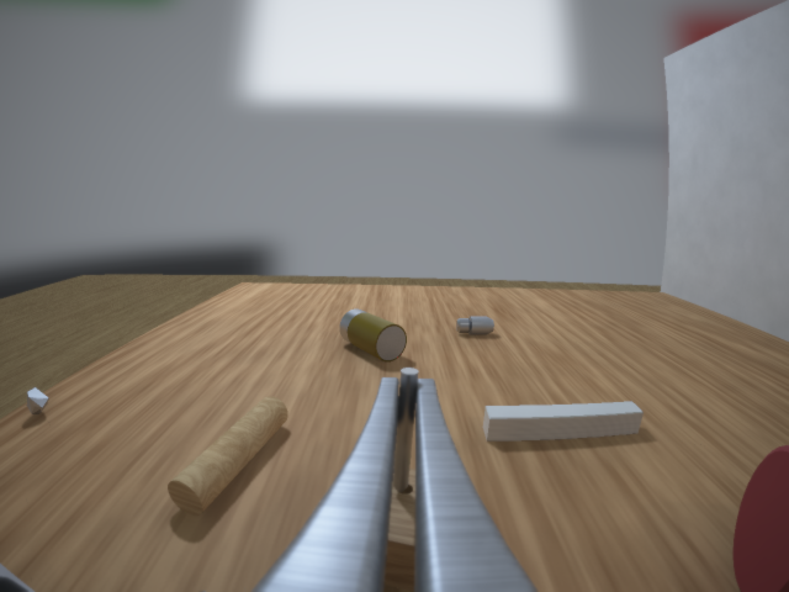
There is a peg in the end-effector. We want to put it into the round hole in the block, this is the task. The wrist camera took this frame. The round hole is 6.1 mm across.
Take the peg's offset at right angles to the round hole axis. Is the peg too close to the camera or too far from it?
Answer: Too close
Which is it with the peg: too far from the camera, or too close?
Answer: Too close to the camera, 2.0 mm.
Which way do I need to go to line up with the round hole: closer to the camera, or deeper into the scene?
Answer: Deeper into the scene.
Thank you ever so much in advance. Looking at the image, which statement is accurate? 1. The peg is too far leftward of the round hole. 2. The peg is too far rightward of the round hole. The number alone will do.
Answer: 1
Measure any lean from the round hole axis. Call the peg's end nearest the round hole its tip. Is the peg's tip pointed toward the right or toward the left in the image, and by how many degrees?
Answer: Toward the left, 2°
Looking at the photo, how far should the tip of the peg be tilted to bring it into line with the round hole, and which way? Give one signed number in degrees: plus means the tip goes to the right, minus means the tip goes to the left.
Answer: 2°
